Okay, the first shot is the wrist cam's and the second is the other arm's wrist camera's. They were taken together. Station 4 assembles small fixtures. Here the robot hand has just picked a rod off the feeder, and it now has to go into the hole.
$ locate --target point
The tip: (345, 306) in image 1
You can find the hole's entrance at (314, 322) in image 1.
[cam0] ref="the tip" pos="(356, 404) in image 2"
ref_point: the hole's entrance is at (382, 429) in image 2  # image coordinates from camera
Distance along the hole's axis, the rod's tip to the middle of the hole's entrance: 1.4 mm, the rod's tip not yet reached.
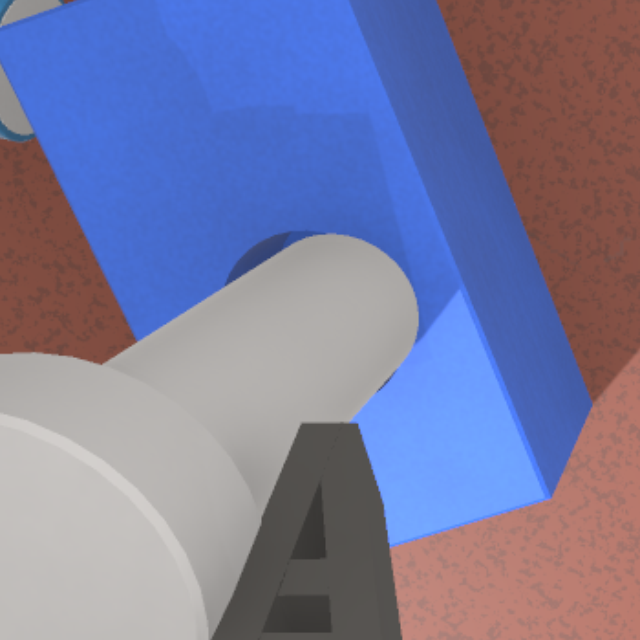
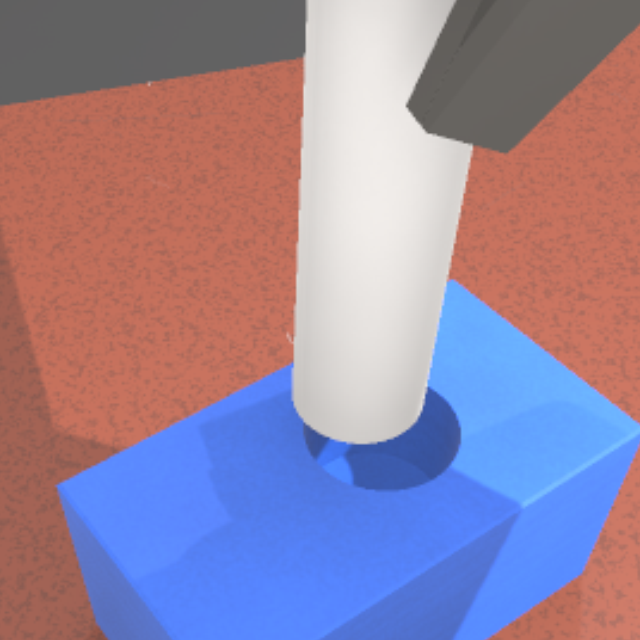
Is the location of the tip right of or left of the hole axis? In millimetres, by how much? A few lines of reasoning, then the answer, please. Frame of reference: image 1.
Tip at (345, 306), hole at (314, 322)
Gap along the axis ≈ 1.4 mm
Pushed straight in, it lands at (348, 303)
Its miss has a component of 36.6 px right
Scale that way ≈ 8.52 px/mm
Offset = 36.6 / 8.52 = 4.3 mm
So: 4.3 mm right
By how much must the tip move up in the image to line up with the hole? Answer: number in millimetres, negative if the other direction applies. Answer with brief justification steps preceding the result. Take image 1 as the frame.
Tip at (345, 306), hole at (314, 322)
Gap along the axis ≈ 1.4 mm
Pushed straight in, it lands at (348, 303)
Its miss has a component of 18.3 px up in the image
Scale that way ≈ 8.3 px/mm
Offset = 18.3 / 8.3 = 2.2 mm
So: -2.2
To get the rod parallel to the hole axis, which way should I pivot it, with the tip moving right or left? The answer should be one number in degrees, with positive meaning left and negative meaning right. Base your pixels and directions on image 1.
0
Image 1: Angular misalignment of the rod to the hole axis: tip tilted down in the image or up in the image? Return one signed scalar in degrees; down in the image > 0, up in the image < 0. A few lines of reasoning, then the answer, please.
Tip at (345, 306)
50 mm back along its center line: (147, 474)
If it were straight, that would be at (144, 464)
The difference has a component of 10.6 px down in the image
At about 11.77 px/mm, that's 10.6 / 11.77 = 0.9 mm
Its tail end leans asin(0.9 / 50) = 1° that way, so its tip points up in the image
So: -1
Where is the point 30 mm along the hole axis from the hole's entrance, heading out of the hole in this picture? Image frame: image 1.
(207, 404)
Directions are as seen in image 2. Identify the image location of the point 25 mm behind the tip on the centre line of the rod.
(373, 258)
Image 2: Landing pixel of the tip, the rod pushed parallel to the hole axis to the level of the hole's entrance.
(355, 411)
